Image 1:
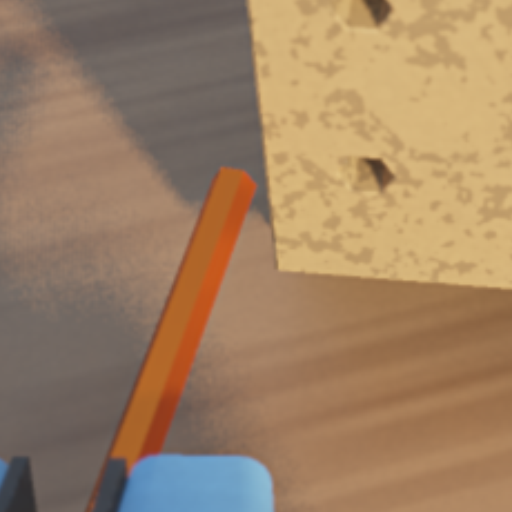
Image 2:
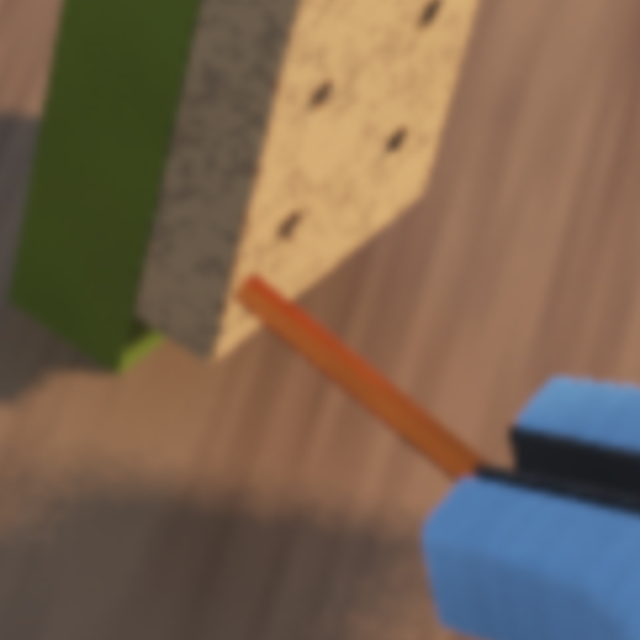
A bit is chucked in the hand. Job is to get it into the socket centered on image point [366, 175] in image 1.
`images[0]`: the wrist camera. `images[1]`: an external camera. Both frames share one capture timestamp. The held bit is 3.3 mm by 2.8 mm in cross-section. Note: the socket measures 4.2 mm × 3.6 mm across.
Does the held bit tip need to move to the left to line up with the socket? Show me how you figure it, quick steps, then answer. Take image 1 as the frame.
Leading end at (235, 179), socket at (366, 175)
Gap along the axis ≈ 2.2 mm
Pushed straight in, it lands at (240, 158)
Its miss has a component of 126.6 px to the left
Scale that way ≈ 13.71 px/mm
Offset = 126.6 / 13.71 = 9.2 mm
Final answer: no

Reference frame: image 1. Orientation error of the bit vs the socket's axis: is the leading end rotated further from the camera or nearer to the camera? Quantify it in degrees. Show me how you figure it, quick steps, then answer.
If it were straight, the bit would be seen about 48° from end-on
It's seen about 52° from end-on
Its rear end leans 52 - 48 = 4° further from the camera, so its leading end points nearer to the camera
Final answer: 4° nearer

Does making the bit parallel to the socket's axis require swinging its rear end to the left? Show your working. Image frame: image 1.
Leading end at (235, 179)
20 mm back along its center line: (150, 408)
If it were straight, that would be at (182, 406)
The difference has a component of 31.6 px to the left
At about 15.75 px/mm, that's 31.6 / 15.75 = 2.0 mm
Its rear end leans asin(2.0 / 20) = 6° that way, so its leading end points to the right
Final answer: no
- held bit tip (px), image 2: (244, 286)
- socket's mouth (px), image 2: (286, 230)
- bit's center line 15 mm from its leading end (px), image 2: (374, 392)
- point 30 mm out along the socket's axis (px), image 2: (573, 413)
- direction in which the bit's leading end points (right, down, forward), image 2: [-0.63, -0.56, 0.53]
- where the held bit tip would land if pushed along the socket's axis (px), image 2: (224, 273)
